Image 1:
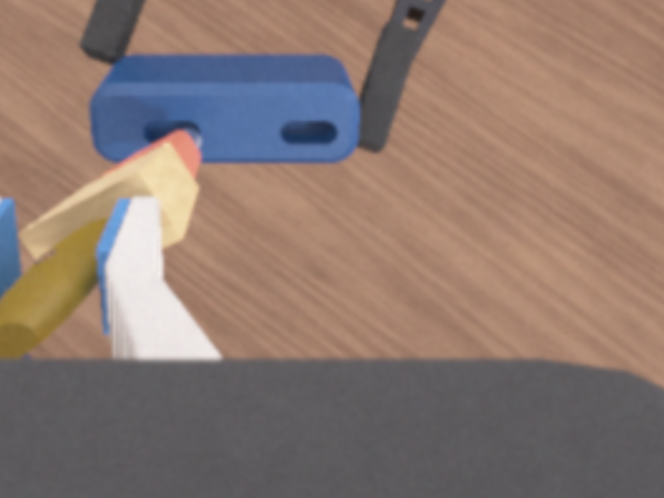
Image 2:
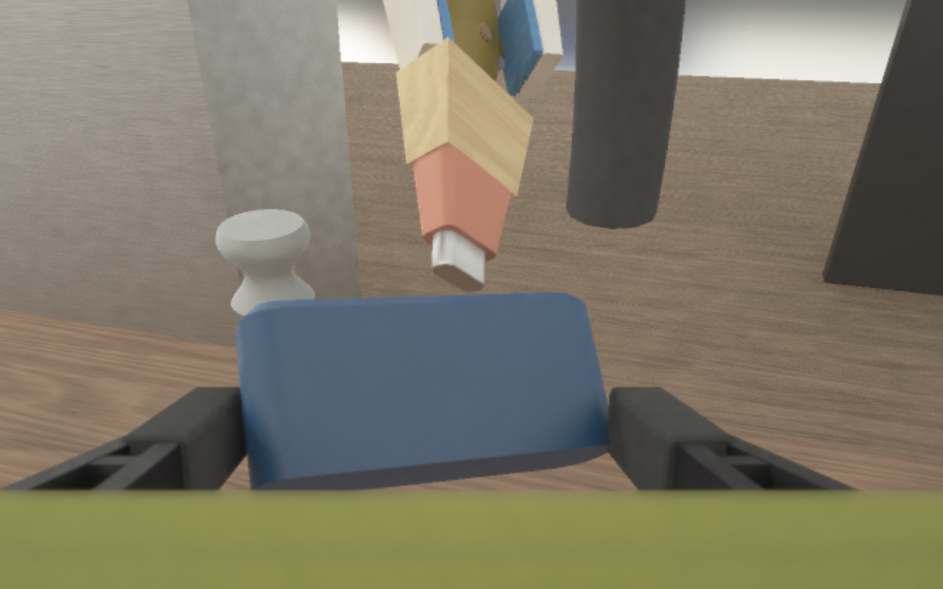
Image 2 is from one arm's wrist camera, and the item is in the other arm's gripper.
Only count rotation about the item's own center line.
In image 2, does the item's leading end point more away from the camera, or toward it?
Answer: toward

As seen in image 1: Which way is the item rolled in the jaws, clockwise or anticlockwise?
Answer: anticlockwise

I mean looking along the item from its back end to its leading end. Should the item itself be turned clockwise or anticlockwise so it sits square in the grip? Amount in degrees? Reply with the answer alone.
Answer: clockwise, 32°
